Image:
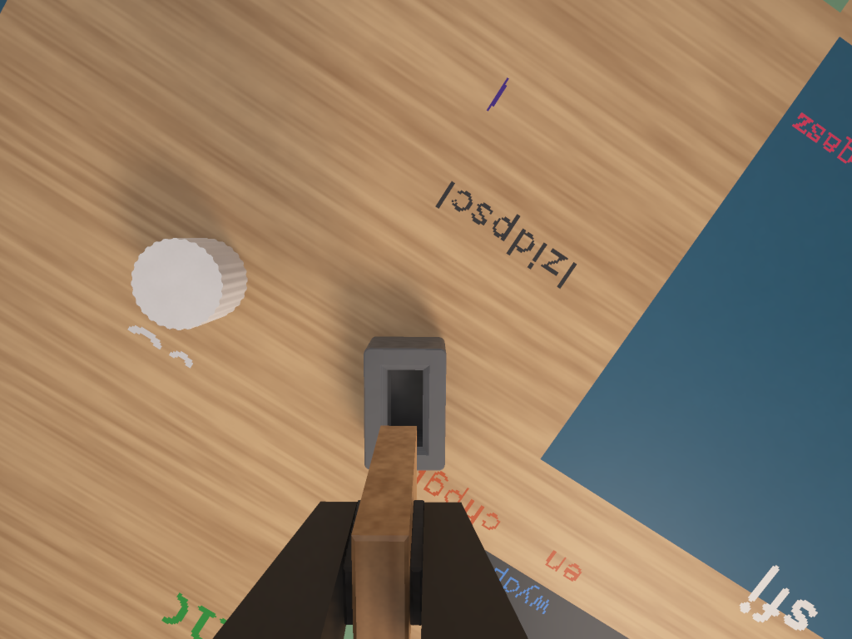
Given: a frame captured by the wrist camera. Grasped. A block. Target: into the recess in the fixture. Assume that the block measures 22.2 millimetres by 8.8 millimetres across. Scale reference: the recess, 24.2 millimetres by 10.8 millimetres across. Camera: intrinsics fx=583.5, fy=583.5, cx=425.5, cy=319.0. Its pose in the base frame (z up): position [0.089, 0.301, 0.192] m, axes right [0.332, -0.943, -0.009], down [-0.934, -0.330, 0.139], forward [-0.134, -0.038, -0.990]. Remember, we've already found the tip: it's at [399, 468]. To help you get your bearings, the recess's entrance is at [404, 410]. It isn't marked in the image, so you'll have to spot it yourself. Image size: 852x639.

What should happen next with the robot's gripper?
Move the block 0.7 mm left and 4.5 mm closer to the camera. Then guide it straight in.

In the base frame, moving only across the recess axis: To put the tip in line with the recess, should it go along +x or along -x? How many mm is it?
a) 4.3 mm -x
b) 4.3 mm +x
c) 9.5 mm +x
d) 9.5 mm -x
b

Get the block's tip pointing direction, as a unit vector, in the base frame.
[0.00, 0.00, -1.00]

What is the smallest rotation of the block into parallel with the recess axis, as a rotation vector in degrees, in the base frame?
[0, 0, 0]

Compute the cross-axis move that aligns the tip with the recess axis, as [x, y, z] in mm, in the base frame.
[4.3, 1.6, 0.0]

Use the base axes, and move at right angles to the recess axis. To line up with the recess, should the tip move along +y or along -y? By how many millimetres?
+y, 1.6 mm

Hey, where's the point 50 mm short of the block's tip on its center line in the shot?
[382, 589]

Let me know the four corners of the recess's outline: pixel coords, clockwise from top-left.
[386, 371], [422, 371], [422, 449], [386, 448]

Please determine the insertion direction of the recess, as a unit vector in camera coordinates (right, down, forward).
[0.01, -0.14, 0.99]

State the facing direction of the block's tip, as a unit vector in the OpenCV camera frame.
[0.01, -0.14, 0.99]

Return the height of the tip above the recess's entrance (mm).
33.6 mm

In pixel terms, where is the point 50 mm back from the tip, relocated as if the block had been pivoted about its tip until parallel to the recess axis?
[382, 589]

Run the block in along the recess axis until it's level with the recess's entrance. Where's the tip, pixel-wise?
[405, 425]
